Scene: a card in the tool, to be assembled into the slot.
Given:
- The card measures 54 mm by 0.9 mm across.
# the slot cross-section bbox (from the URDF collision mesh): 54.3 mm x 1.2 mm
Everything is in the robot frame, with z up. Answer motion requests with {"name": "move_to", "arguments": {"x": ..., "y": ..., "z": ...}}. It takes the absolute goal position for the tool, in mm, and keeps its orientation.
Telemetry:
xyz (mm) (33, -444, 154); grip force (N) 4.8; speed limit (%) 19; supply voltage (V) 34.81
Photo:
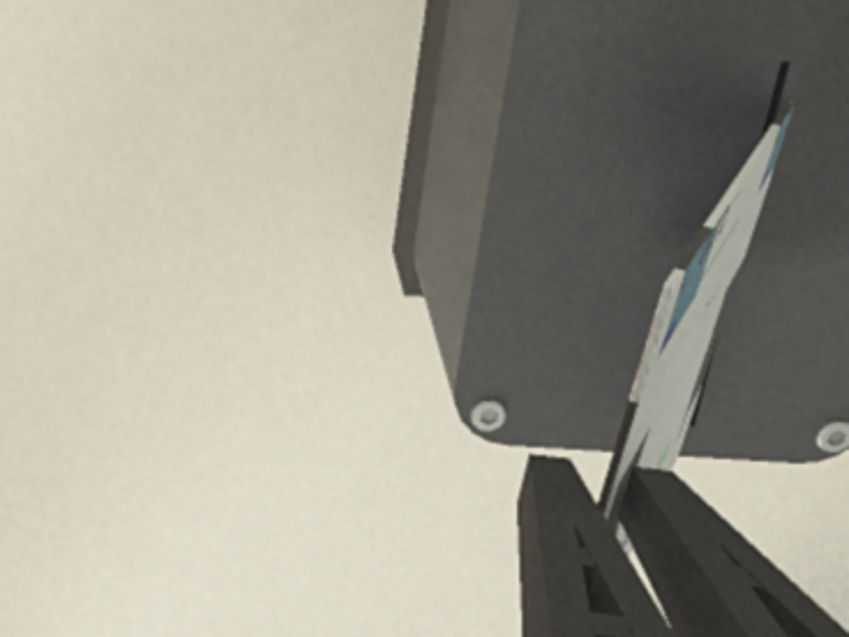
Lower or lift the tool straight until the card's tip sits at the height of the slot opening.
{"name": "move_to", "arguments": {"x": 33, "y": -444, "z": 153}}
